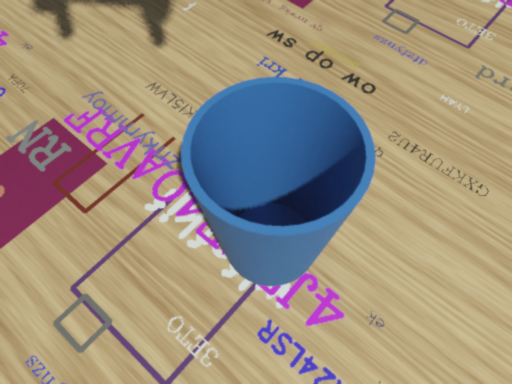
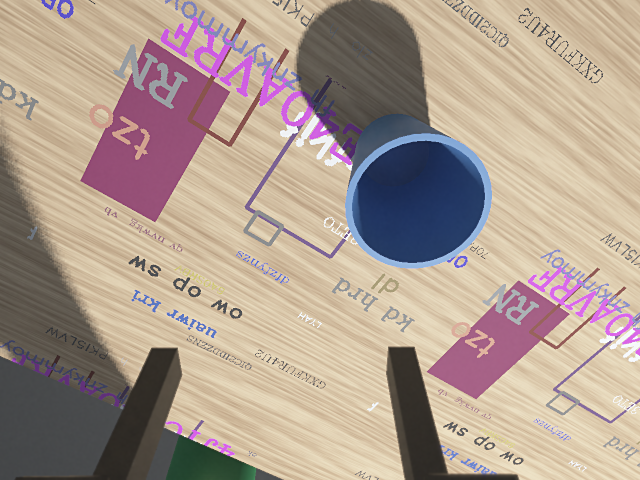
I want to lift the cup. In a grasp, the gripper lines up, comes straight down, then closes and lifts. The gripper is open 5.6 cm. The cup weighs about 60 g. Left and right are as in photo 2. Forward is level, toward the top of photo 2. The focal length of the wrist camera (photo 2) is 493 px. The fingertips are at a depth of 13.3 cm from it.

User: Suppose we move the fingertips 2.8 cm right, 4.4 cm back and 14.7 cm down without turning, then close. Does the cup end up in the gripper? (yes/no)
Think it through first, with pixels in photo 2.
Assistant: Open fingertips: [302, 248] and [400, 248]
Their height above the table: 6.8 cm
Way in: a finger hits the cup at [410, 263].
Answer: no
